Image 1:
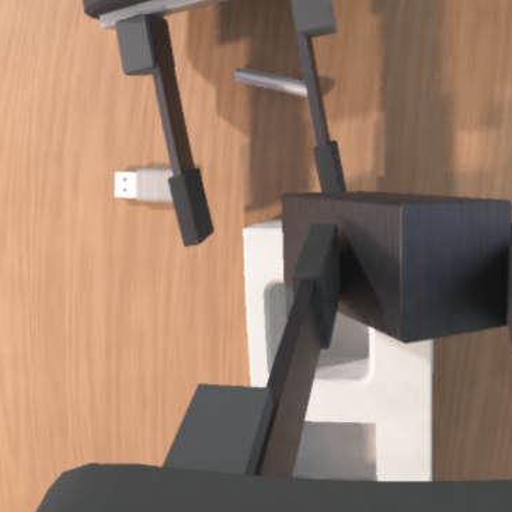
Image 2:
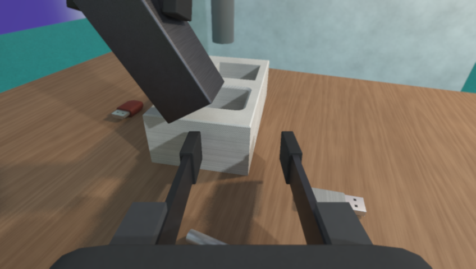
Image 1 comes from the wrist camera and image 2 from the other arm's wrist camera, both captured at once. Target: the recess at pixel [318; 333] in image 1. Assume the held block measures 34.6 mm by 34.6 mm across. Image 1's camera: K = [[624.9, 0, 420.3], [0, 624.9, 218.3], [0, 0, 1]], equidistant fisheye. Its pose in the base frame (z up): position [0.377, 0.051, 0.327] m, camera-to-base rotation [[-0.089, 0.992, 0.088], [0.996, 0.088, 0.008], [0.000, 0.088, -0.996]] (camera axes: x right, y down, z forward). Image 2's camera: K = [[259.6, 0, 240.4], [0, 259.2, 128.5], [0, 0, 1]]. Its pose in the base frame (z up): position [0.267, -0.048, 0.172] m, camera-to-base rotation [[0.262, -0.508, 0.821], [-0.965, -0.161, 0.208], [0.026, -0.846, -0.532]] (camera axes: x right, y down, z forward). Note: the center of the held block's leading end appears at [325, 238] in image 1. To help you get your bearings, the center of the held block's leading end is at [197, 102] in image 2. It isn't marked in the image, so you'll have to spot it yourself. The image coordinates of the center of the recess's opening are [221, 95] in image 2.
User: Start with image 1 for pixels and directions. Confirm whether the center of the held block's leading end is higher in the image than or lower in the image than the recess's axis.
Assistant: Higher
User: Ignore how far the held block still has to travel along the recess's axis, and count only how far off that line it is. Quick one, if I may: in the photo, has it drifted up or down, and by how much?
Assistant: Up, 40.5 mm
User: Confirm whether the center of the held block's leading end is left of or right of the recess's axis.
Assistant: Right
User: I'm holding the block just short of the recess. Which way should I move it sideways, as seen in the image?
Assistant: Left.
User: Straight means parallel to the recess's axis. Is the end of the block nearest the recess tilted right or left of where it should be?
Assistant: left
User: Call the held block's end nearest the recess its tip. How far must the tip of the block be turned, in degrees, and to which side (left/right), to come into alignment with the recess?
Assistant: 32 degrees, right
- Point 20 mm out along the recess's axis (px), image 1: [310, 347]
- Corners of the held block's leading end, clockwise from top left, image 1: [281, 193], [366, 190], [367, 279], [283, 287]
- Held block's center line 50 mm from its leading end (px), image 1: [389, 253]
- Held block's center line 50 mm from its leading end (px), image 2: [149, 31]
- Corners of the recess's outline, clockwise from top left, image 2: [204, 83], [250, 88], [241, 109], [188, 104]
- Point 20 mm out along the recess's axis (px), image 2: [221, 71]
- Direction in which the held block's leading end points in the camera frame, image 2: [0.50, 0.78, 0.39]
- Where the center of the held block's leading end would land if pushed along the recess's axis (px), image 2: [198, 119]
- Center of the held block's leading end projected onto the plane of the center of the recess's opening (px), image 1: [330, 234]
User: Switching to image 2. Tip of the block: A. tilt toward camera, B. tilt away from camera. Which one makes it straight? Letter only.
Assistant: B
